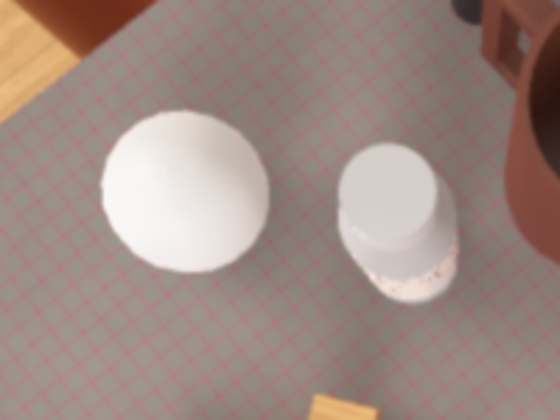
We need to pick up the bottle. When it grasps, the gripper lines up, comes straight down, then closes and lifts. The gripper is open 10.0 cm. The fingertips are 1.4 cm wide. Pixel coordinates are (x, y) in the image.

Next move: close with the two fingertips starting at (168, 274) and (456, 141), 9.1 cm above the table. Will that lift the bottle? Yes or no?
No
